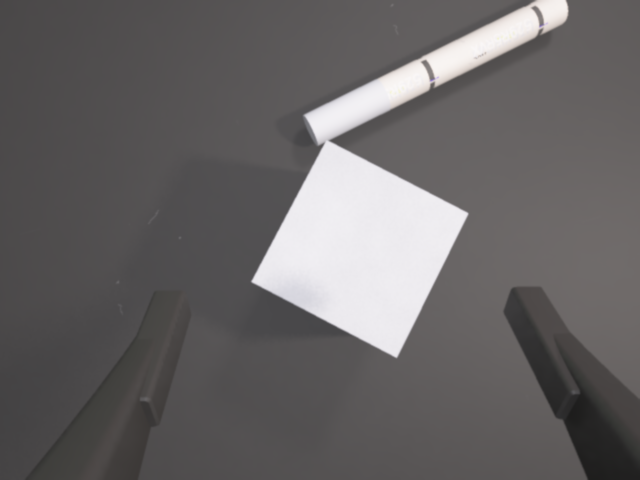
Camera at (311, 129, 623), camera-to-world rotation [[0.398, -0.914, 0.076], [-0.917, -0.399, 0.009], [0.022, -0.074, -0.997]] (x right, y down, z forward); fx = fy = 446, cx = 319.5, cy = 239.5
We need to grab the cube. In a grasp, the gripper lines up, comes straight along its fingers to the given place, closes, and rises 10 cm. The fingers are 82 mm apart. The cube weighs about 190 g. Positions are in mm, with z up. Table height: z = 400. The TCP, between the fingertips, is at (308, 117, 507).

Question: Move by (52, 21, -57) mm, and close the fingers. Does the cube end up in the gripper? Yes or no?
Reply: No

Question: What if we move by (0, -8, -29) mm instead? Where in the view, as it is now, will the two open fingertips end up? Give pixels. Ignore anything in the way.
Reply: (236, 307) and (490, 304)

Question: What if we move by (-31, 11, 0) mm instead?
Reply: (97, 398) and (422, 392)

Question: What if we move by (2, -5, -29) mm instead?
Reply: (229, 297) and (482, 294)
